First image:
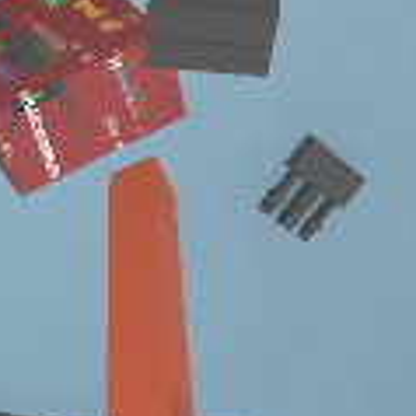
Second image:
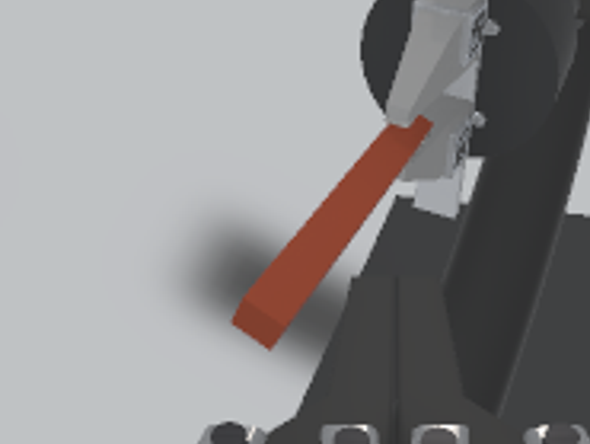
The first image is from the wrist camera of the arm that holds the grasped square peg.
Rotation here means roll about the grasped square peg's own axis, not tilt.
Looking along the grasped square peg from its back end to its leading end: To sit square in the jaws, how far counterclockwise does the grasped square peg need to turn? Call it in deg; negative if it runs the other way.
-22.4
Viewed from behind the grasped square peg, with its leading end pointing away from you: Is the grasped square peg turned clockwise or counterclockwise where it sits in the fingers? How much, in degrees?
22.4° counterclockwise
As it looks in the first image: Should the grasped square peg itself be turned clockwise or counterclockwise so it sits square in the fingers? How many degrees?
22.4° clockwise
